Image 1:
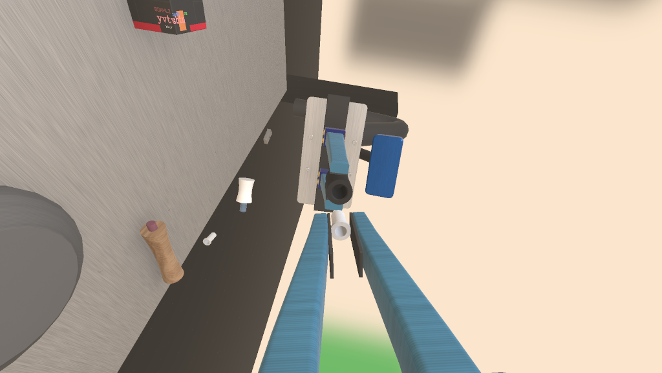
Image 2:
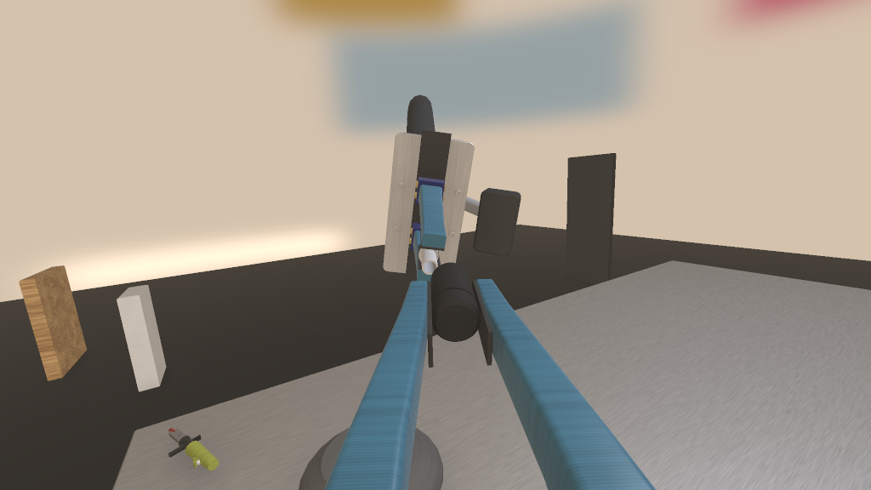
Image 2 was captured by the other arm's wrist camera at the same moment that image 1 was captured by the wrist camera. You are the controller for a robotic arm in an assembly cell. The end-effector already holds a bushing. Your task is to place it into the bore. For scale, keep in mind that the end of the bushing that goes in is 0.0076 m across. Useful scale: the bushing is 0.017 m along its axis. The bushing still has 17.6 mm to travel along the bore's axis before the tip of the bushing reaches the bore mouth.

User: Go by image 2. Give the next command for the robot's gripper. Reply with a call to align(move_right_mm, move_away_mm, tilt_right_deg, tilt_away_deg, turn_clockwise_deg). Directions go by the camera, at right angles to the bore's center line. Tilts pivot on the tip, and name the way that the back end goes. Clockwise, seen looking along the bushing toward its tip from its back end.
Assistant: align(8.2, -0.5, 2, 1, 0)
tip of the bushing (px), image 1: [337, 216]
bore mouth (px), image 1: [339, 192]
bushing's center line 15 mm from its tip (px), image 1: [340, 229]
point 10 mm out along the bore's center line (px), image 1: [340, 197]
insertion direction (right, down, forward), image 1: [-0.03, -0.30, 0.95]
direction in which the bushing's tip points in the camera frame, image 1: [-0.05, -0.33, 0.94]
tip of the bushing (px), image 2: [429, 267]
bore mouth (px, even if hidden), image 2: [449, 280]
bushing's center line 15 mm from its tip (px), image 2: [428, 255]
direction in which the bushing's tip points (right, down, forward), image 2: [0.05, 0.34, -0.94]
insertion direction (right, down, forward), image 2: [0.02, 0.32, -0.95]
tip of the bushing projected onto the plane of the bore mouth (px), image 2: [430, 283]
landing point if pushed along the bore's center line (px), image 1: [336, 204]
